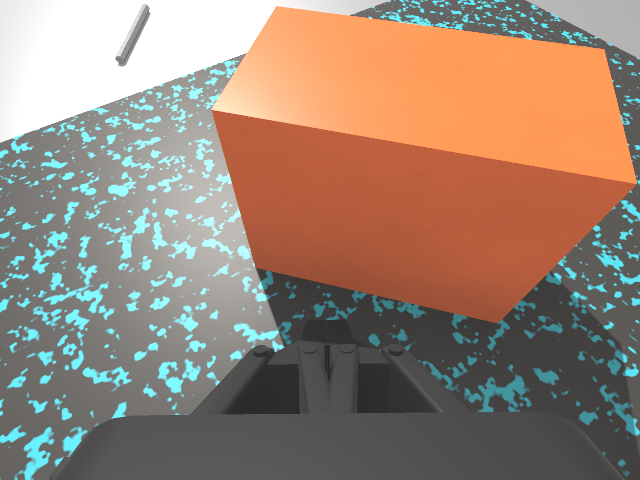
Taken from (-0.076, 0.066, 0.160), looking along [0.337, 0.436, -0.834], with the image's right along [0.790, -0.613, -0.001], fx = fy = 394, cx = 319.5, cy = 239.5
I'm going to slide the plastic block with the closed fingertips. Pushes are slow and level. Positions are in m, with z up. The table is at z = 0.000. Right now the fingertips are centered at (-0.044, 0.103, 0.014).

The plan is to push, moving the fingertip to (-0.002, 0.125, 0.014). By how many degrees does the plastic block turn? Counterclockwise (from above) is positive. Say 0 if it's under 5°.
0
